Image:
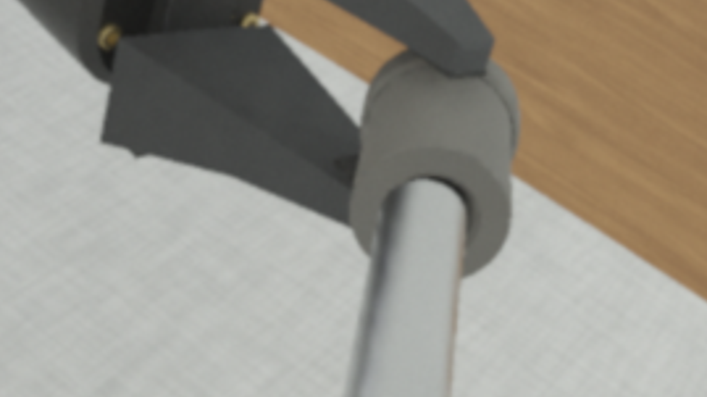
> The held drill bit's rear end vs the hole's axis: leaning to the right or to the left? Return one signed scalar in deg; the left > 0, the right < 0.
+1

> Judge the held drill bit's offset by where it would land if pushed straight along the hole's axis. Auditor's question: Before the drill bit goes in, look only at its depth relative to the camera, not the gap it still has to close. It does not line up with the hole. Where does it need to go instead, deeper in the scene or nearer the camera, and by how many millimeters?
Deeper in the scene, 6.9 mm

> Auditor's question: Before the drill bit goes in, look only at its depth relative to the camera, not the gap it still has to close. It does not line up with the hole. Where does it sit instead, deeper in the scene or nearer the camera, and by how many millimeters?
Nearer the camera, 6.9 mm

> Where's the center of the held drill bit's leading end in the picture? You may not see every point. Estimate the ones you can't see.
(423, 214)

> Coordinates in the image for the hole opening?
(430, 217)

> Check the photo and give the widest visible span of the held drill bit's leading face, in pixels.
70 px

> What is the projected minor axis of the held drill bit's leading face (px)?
60 px

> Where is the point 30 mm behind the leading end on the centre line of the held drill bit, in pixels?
(404, 340)

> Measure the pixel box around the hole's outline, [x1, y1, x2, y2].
[386, 178, 474, 255]

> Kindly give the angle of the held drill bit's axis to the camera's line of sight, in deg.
30°

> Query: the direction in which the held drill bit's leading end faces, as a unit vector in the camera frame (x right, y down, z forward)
[0.01, -0.61, 0.79]

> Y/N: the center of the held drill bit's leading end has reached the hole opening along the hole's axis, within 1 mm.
no

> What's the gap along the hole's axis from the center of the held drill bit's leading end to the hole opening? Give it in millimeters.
11.2 mm

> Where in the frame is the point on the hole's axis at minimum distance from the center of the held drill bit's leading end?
(425, 257)

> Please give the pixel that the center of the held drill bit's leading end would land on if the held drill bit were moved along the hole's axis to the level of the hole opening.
(427, 176)

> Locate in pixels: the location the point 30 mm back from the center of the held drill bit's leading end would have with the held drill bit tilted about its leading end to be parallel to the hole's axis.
(408, 340)
